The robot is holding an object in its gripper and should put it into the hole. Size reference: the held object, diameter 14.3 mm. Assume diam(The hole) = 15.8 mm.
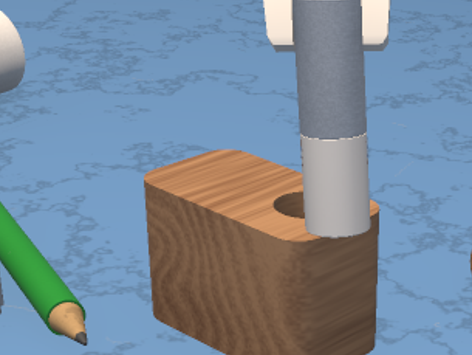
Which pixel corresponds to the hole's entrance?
(307, 204)
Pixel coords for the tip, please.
(338, 229)
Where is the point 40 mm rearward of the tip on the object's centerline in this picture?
(329, 43)
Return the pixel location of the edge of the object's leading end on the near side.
(338, 238)
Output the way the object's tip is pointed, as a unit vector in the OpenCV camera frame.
[0.00, 0.93, 0.38]
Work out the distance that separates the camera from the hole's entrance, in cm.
29.4 cm
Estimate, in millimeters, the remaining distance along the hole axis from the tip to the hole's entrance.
1 mm
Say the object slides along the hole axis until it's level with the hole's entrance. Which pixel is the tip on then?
(338, 233)
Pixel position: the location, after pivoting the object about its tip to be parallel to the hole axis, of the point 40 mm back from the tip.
(340, 49)
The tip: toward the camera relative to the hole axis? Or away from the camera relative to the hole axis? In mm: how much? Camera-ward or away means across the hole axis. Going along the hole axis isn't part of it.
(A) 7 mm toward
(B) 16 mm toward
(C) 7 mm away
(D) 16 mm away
B
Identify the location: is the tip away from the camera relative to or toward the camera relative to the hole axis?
Toward
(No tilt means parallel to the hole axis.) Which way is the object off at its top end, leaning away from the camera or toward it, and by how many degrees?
Away from the camera, 8°
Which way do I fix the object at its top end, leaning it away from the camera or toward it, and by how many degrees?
Toward the camera, 8°
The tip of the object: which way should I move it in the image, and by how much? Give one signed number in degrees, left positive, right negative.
3°
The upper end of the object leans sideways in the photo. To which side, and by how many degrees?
Left, 3°
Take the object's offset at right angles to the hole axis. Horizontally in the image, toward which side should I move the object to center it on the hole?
The left.
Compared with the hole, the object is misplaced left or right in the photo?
Right
